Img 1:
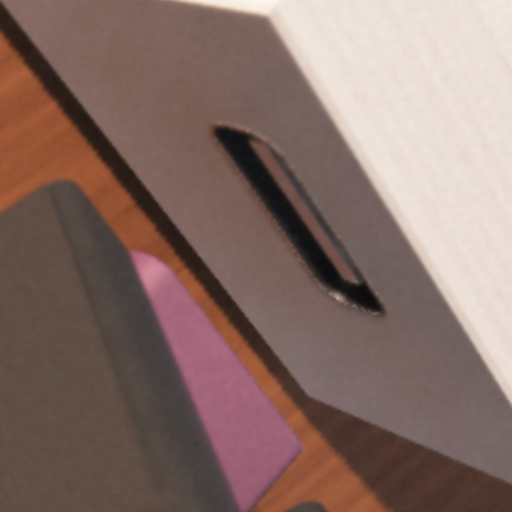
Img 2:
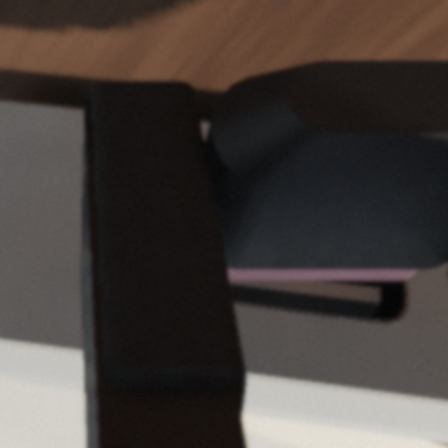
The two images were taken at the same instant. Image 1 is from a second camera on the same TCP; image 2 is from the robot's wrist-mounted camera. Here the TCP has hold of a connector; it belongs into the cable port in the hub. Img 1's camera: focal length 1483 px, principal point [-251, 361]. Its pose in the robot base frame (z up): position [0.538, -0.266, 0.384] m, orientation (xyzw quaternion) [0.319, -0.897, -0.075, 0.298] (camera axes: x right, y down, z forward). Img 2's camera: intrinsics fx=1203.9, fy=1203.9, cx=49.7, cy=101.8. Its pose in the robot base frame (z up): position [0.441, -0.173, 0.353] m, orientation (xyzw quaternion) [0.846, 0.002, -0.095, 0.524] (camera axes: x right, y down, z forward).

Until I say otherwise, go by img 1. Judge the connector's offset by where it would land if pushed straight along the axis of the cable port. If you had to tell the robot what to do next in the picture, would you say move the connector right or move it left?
I'd say move it left.

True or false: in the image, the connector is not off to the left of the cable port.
True

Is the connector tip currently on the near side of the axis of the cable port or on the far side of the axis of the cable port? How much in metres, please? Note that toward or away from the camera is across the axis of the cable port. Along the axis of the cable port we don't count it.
Near side, 0.0006 m

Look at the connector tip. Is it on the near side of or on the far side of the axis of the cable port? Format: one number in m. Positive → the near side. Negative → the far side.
+0.0006

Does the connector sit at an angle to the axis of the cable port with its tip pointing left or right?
Right

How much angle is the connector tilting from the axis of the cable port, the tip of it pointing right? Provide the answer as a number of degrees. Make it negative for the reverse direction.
+4

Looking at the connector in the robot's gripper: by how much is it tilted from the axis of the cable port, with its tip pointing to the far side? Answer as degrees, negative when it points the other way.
+4

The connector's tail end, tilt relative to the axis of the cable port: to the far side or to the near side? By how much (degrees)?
Near side, 4°

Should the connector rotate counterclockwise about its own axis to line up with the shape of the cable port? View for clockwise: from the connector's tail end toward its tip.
No

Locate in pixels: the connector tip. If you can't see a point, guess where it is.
[217, 352]

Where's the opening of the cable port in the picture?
[300, 223]

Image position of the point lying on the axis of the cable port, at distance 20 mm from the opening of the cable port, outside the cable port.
[147, 424]

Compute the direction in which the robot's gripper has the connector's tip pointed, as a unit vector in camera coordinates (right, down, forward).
[0.68, -0.73, 0.11]

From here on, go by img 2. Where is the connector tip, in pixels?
[304, 254]

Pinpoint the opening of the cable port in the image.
[297, 282]

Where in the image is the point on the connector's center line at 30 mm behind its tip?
[373, 134]

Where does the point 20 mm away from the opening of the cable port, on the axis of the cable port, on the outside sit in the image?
[314, 219]

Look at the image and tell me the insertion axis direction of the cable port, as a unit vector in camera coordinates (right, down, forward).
[0.10, 0.45, 0.89]

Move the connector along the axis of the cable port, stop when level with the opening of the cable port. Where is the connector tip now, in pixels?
[294, 291]

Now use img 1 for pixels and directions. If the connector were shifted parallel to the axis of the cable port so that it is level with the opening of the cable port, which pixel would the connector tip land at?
[312, 228]
